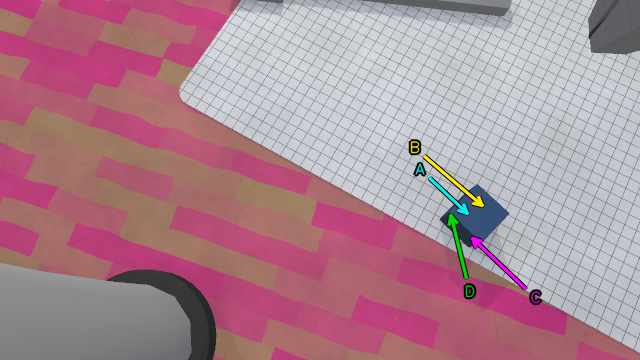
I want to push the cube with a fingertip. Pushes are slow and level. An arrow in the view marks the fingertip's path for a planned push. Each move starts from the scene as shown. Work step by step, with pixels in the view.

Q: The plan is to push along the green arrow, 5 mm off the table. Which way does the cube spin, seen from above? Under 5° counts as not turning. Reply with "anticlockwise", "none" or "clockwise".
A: Center of mass: [472, 216]
Path: [466, 277] to [451, 215]
Looking along the push, its line passes 11 mm left of the center of mass.
Pushing on the left turns it clockwise.
Answer: clockwise

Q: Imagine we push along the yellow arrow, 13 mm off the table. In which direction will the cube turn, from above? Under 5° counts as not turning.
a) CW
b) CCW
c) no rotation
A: Center of mass: [472, 216]
Path: [424, 156] to [482, 205]
Looking along the push, its line passes 10 mm left of the center of mass.
Pushing on the left turns it clockwise.
Answer: a
